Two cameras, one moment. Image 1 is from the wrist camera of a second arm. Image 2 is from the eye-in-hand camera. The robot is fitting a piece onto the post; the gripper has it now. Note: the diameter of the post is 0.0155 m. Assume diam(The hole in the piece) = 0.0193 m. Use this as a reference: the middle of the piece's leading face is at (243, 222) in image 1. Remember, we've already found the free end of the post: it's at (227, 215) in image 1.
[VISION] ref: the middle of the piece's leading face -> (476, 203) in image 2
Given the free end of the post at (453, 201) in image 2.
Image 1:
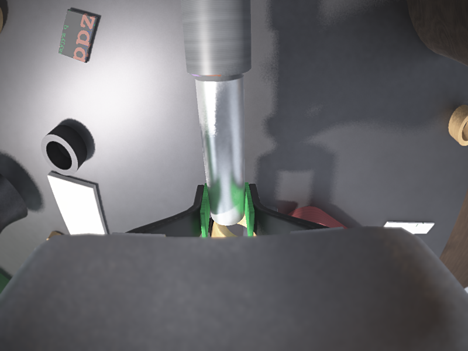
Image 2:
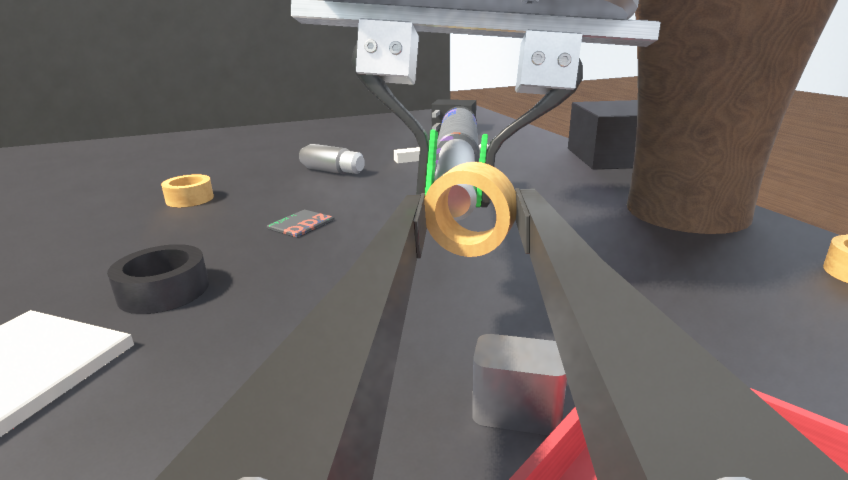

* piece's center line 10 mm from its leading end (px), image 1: (238, 235)
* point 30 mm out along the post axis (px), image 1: (230, 251)
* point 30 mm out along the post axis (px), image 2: (450, 235)
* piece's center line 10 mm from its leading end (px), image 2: (467, 213)
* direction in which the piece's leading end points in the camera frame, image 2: [0.36, -0.35, 0.86]
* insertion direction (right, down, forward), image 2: [0.08, -0.39, 0.92]
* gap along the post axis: 4.0 mm
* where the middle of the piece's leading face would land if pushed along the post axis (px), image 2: (475, 199)
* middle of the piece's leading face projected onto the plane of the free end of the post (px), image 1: (243, 216)
